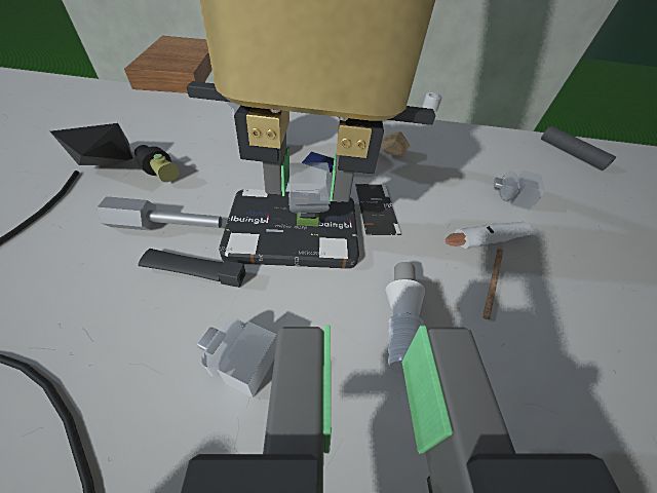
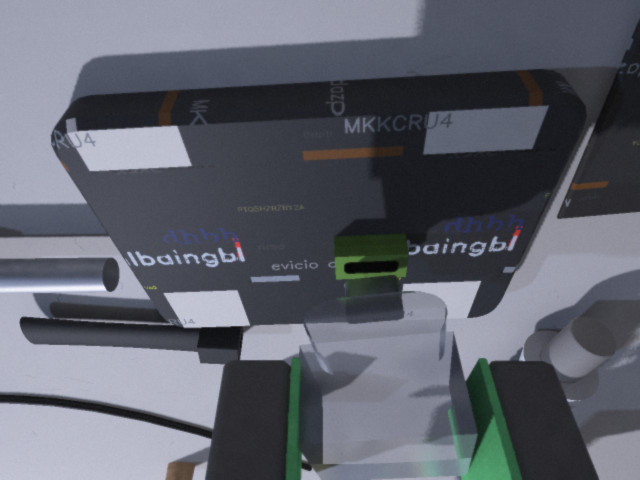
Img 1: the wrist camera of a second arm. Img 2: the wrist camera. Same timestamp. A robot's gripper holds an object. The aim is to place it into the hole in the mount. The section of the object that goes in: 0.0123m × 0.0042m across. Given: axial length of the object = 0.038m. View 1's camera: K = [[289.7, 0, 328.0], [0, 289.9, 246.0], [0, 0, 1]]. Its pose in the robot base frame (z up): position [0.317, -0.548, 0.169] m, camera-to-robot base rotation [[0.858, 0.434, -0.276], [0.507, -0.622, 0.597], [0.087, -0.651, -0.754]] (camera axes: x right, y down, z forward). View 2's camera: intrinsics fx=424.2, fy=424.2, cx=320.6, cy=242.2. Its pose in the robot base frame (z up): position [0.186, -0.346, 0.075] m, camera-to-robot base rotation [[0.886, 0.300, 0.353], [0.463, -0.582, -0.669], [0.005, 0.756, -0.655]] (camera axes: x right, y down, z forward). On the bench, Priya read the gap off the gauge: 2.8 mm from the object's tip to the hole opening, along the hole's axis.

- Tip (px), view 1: (307, 215)
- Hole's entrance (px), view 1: (308, 216)
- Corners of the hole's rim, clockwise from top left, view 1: (299, 213), (316, 214), (316, 218), (299, 217)
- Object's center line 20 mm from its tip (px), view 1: (308, 194)
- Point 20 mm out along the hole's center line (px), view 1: (308, 195)
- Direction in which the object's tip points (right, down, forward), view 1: [-0.08, 0.67, 0.74]
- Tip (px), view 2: (371, 282)
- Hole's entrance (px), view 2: (371, 267)
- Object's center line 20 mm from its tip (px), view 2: (379, 364)
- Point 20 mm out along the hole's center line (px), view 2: (379, 347)
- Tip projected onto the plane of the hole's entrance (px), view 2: (370, 272)
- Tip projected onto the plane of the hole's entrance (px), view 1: (307, 218)
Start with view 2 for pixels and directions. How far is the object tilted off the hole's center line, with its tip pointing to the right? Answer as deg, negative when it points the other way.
0
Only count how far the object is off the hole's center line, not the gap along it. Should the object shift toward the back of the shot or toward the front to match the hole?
Toward the front
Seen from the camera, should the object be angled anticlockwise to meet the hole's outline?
No
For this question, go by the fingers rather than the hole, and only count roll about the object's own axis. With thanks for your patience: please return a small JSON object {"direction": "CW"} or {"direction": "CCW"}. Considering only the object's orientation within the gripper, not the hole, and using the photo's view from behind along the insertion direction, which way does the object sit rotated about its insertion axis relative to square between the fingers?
{"direction": "CCW"}
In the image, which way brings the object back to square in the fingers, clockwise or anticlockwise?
clockwise
